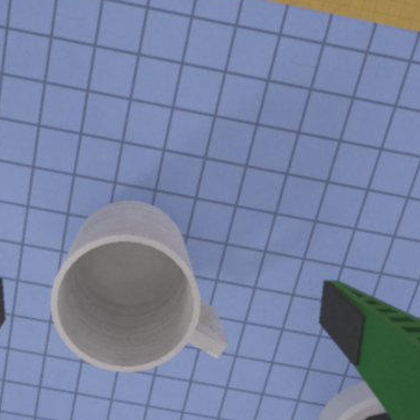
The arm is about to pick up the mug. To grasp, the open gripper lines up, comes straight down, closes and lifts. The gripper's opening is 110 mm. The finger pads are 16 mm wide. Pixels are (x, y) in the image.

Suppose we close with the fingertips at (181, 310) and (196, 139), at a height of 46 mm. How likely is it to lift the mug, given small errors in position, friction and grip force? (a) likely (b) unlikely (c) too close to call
b
